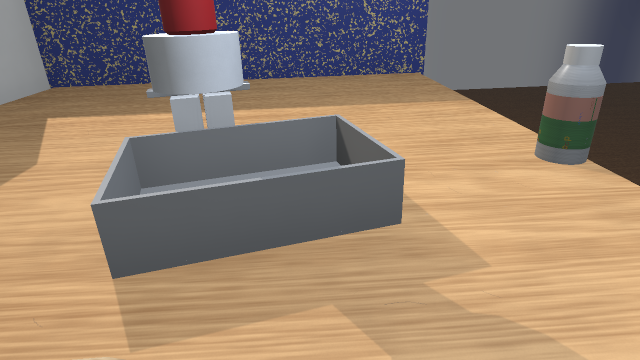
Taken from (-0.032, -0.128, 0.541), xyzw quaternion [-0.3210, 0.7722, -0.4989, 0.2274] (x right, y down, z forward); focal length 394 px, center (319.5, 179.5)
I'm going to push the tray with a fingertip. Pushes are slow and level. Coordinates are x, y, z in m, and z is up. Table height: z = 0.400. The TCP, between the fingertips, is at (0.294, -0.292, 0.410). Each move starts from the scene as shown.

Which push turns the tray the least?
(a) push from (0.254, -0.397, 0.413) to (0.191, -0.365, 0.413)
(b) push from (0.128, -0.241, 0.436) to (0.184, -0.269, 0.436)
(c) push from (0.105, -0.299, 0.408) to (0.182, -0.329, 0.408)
(b)
